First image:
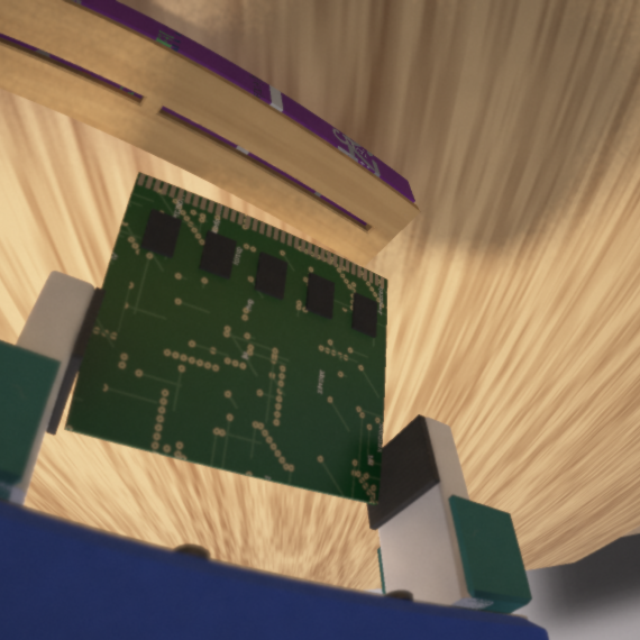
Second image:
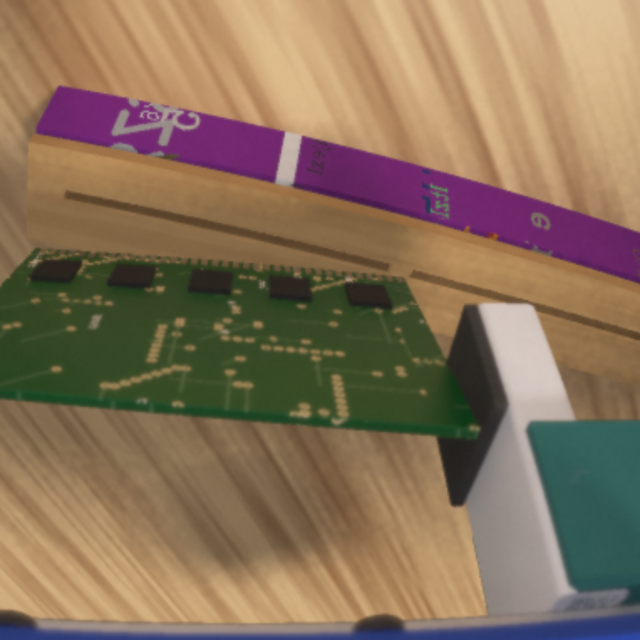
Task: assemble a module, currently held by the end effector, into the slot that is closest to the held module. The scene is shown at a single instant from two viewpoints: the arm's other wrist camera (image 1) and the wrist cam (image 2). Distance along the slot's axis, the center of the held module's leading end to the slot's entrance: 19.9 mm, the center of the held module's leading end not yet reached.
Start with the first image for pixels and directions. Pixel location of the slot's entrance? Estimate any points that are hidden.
(277, 172)
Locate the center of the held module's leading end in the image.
(273, 227)
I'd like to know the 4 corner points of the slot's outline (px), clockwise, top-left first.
(166, 108), (370, 226), (366, 231), (161, 114)
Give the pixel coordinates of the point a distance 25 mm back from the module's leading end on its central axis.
(261, 312)
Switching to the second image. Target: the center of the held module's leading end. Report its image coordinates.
(218, 264)
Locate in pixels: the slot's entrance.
(226, 230)
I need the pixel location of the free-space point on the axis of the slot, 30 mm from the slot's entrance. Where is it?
(203, 321)
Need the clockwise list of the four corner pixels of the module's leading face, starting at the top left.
(43, 248), (396, 276), (395, 283), (43, 255)
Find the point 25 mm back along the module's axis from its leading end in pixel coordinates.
(210, 307)
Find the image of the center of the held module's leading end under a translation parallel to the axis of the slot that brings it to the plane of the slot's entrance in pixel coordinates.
(232, 207)
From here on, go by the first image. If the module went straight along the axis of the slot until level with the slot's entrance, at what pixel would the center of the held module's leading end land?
(262, 188)
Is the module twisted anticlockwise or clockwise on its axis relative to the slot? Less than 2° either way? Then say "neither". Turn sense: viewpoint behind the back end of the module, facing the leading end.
Anticlockwise
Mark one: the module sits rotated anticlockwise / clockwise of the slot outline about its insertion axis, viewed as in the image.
anticlockwise
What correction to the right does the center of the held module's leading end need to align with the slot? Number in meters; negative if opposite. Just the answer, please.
0.005
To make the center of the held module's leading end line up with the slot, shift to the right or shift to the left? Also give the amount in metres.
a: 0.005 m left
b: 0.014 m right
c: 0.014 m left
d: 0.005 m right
d
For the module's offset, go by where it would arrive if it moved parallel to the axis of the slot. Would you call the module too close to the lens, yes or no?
No
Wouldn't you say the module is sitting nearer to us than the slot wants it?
No
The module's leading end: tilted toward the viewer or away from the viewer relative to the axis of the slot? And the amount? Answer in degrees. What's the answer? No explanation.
13° toward
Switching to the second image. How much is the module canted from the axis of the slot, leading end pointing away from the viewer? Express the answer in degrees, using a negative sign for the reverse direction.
22
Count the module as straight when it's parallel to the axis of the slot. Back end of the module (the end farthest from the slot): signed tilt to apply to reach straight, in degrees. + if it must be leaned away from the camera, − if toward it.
22°
